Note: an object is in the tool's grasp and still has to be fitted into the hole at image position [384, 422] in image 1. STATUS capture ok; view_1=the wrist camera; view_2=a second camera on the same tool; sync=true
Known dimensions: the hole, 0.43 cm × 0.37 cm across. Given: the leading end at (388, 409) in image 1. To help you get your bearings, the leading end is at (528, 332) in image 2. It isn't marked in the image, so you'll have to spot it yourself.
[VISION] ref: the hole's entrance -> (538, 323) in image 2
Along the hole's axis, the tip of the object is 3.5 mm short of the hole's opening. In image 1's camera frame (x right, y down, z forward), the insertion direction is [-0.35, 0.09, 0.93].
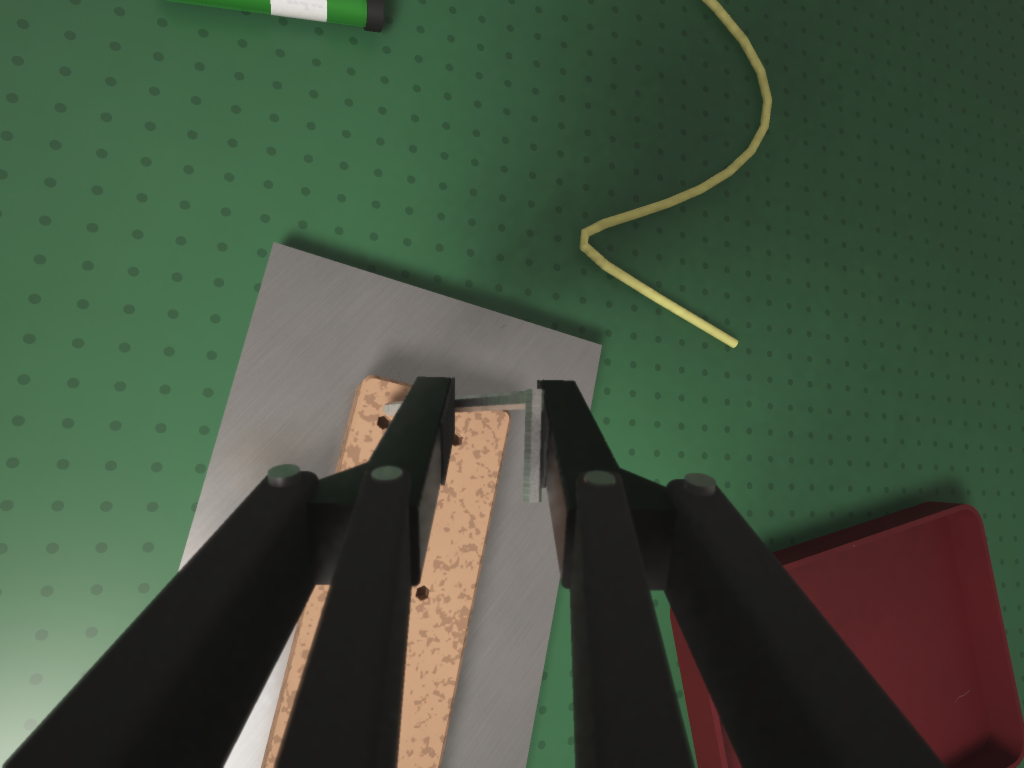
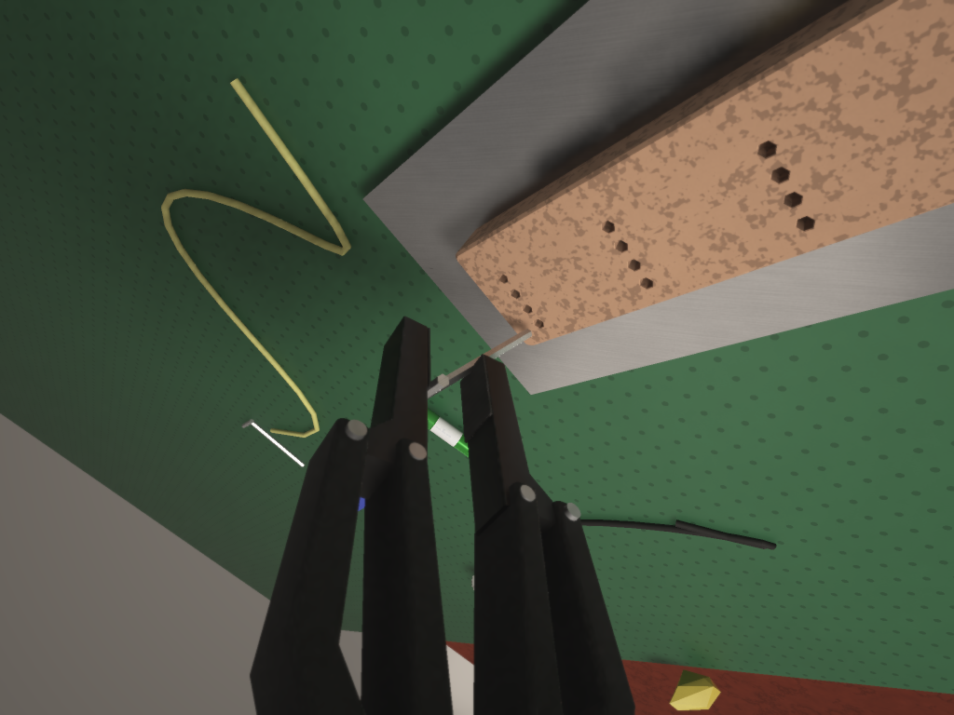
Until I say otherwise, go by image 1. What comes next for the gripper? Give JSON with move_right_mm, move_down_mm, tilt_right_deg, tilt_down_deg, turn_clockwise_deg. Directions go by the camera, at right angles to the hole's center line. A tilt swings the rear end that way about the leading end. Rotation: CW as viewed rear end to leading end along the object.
{"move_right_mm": -0.5, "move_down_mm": 3.6, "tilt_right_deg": -21, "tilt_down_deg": -1, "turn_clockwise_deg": 11}
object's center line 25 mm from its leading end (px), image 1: (437, 405)
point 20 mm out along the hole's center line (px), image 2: (517, 359)
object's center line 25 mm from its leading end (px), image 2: (485, 358)
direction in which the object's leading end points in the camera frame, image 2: [0.66, -0.40, 0.64]
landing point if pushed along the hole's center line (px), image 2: (531, 327)
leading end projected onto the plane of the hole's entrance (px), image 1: (386, 409)
